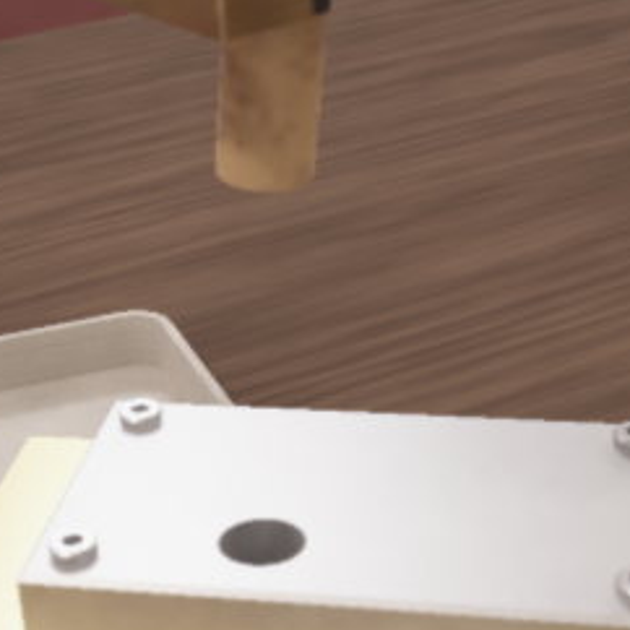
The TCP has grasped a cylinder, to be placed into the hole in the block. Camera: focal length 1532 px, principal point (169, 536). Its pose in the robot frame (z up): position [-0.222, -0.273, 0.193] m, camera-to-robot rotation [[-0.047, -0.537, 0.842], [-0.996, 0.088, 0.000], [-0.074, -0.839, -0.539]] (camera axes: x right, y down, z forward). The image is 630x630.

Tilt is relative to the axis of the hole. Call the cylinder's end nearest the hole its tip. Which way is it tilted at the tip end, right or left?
left

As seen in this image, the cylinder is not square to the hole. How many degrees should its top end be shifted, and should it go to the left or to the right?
6 degrees, to the left

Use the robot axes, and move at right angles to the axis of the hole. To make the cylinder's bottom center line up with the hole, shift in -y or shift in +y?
+y

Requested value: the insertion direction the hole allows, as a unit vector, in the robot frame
[0.00, 0.00, -1.00]

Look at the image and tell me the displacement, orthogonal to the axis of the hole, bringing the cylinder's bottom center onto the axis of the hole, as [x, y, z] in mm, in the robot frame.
[2.9, 1.9, 0.0]

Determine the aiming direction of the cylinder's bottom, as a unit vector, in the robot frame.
[0.07, 0.10, -0.99]

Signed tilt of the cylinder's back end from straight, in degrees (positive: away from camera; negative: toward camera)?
-4°

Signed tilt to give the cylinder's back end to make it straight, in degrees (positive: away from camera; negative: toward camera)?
+4°

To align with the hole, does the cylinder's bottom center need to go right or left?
left

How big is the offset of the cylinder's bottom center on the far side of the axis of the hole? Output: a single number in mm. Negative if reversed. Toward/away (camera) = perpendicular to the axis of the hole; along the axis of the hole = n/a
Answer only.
-2.7

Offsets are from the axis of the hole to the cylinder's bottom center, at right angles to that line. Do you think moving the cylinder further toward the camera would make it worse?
Yes
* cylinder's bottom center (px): (264, 171)
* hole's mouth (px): (261, 541)
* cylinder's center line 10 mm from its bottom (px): (271, 71)
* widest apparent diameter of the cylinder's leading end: 98 px
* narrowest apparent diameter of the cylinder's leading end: 39 px
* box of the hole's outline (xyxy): [216, 517, 307, 567]
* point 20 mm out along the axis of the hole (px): (254, 387)
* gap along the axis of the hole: 45.1 mm
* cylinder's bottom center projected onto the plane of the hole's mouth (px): (280, 554)
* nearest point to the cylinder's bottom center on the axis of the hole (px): (243, 163)
